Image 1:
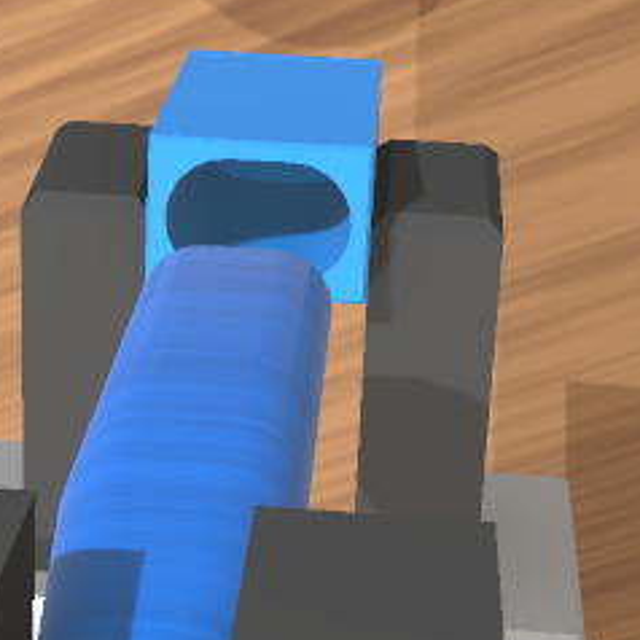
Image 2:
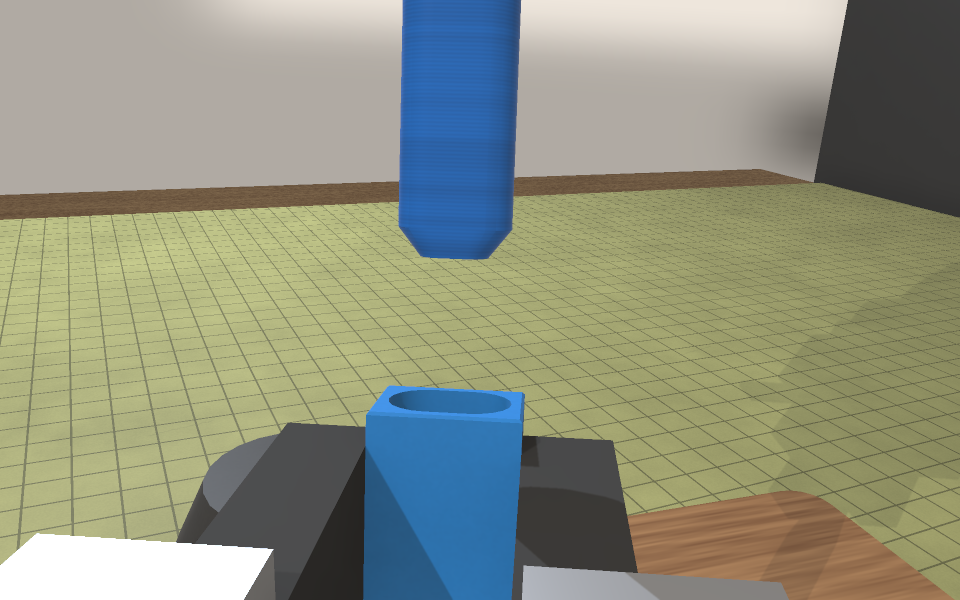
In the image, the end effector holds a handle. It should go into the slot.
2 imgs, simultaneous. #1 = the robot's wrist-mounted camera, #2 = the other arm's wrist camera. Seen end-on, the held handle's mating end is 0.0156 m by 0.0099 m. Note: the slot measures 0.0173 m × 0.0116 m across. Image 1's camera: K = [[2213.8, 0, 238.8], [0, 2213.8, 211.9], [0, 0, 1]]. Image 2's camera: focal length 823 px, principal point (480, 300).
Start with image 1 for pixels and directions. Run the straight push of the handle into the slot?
Yes. It's lined up and straight, so slide it straight in.

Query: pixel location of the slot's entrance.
(258, 221)

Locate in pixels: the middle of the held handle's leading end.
(240, 290)

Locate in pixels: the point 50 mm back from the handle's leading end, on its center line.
(177, 542)

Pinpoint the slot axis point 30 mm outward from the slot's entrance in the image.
(231, 328)

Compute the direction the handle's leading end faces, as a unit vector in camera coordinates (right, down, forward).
[0.08, -0.28, 0.96]

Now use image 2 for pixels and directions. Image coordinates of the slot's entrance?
(450, 401)

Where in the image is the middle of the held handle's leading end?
(454, 256)

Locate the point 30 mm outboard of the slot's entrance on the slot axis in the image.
(456, 185)

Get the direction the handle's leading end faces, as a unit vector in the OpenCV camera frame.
[-0.03, 0.99, 0.14]

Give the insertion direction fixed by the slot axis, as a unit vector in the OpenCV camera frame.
[-0.03, 0.99, 0.14]

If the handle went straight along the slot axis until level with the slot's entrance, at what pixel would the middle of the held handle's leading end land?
(450, 401)

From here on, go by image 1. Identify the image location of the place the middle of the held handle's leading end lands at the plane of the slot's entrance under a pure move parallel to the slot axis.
(258, 221)
